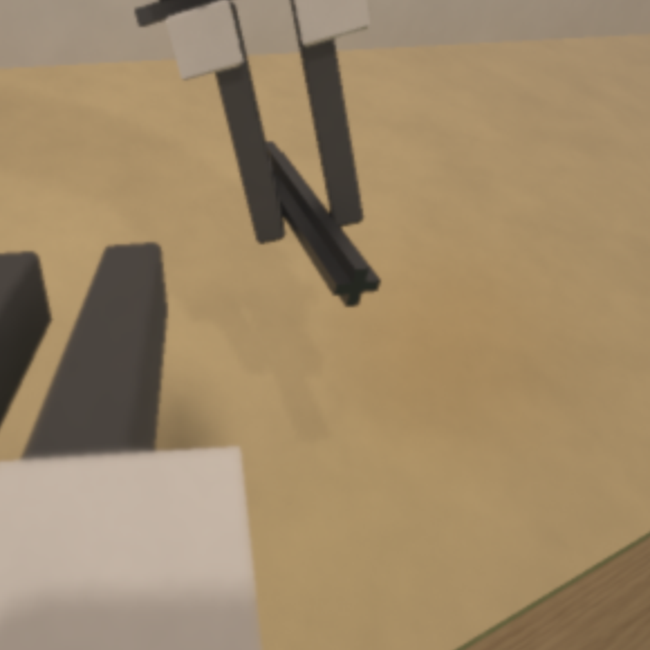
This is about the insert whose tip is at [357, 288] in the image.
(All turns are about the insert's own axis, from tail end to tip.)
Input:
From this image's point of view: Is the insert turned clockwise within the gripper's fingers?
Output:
Yes

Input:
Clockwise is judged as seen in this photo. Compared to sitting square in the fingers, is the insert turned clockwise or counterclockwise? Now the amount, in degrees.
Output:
Clockwise, 20°

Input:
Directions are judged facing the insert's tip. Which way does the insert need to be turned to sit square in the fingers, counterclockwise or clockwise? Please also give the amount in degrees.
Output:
Counterclockwise, 20°

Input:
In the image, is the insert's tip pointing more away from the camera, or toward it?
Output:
Toward

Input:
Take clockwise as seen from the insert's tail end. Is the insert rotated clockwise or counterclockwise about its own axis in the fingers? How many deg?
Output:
Counterclockwise, 20°
